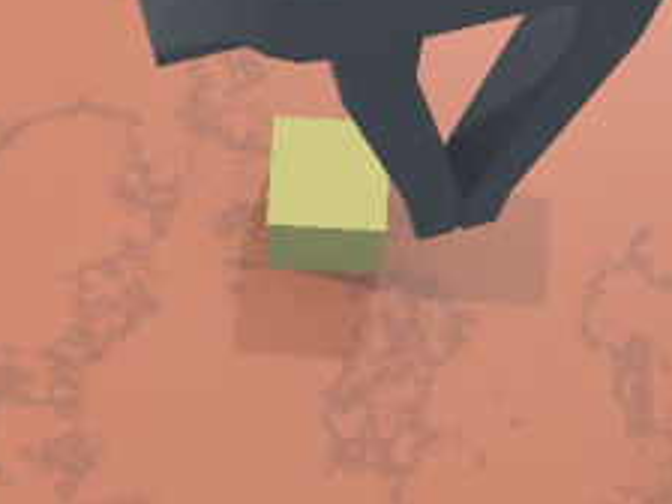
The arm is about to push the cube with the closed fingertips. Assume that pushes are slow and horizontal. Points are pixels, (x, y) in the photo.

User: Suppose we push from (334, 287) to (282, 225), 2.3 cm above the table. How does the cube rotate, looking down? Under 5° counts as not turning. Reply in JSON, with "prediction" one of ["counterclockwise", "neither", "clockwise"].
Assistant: {"prediction": "clockwise"}
